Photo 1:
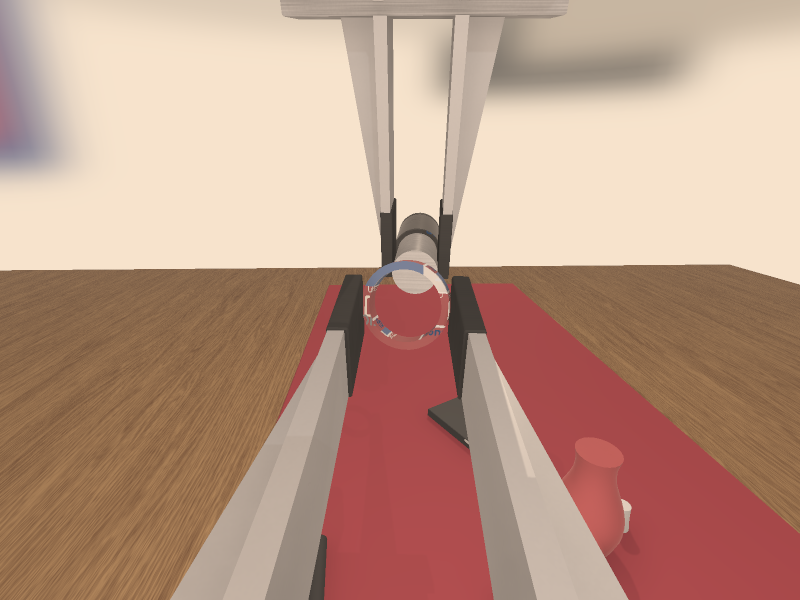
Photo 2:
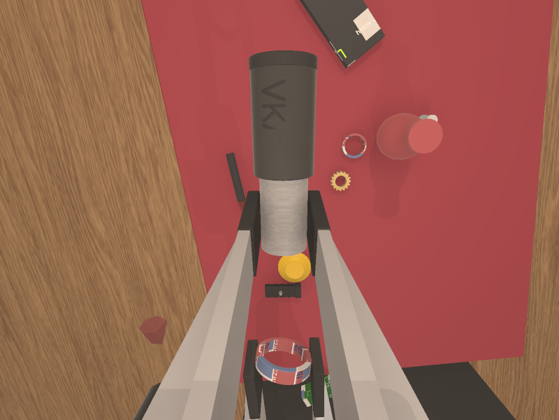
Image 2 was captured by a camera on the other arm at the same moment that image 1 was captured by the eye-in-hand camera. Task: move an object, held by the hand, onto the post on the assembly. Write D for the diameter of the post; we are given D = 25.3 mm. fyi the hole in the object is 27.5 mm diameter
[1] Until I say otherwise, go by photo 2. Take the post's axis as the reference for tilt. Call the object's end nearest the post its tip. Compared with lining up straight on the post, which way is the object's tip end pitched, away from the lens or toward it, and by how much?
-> Away from the lens, 13°
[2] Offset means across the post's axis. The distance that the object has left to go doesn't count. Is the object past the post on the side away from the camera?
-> No
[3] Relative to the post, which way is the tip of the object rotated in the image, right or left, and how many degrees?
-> Right, 9 degrees
